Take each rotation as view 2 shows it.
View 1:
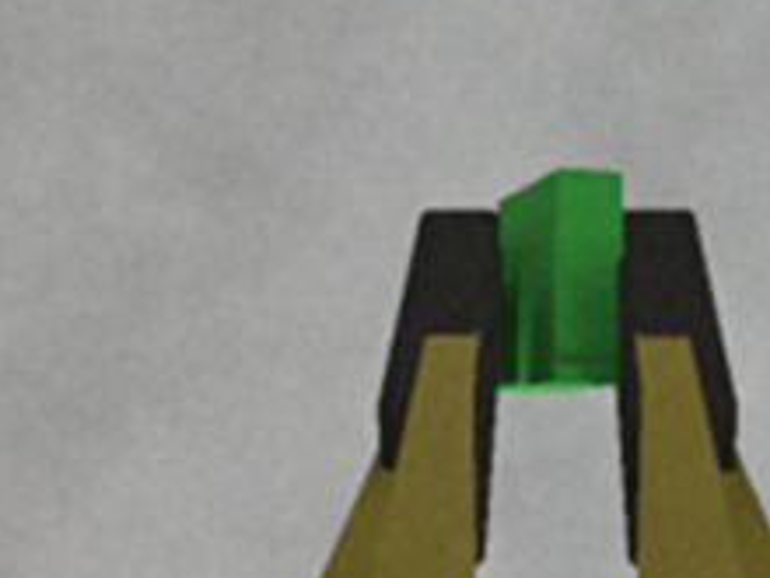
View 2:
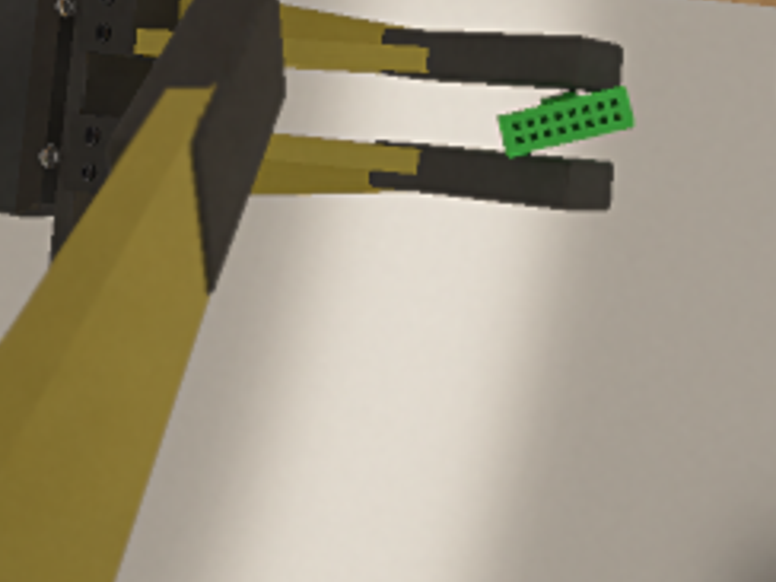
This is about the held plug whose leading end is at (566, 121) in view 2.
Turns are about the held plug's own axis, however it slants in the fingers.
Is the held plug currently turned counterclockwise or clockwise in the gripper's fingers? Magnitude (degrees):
18° counterclockwise
